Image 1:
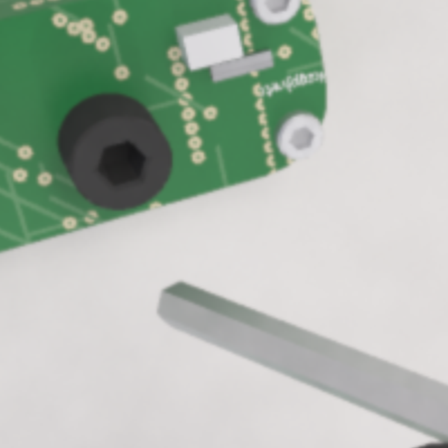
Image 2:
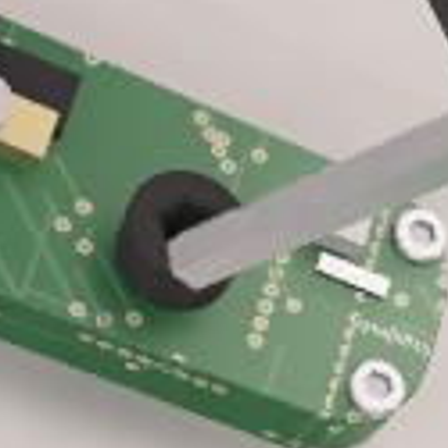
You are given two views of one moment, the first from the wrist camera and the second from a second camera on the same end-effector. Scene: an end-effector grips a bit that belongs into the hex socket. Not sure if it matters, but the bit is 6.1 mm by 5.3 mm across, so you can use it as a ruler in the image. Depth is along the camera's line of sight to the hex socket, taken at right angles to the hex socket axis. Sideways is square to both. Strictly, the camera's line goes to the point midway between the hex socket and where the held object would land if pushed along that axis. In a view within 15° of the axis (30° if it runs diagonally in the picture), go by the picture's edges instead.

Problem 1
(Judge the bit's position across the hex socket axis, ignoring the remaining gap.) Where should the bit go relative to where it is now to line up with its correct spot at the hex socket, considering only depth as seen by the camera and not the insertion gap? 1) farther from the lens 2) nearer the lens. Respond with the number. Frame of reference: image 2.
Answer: 1
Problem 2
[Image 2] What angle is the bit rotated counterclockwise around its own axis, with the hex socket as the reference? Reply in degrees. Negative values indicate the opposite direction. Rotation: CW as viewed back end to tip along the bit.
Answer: -2
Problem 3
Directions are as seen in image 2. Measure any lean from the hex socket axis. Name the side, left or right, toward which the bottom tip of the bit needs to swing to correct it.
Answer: right
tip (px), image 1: [173, 302]
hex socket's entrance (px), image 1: [122, 165]
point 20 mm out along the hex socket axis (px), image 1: [161, 233]
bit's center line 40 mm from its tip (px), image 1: [395, 393]
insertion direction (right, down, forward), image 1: [-0.42, -0.52, 0.74]
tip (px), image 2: [189, 261]
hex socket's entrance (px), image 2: [190, 226]
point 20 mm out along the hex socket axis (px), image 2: [232, 145]
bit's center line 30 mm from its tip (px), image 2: [393, 172]
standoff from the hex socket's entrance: 17 mm
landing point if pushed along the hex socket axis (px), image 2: [156, 321]
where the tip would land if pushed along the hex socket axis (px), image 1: [141, 243]
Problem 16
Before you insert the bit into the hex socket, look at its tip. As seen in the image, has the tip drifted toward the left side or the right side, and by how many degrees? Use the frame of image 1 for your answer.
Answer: The left side, 25 degrees
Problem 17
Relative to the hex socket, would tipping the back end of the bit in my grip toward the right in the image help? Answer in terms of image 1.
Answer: No
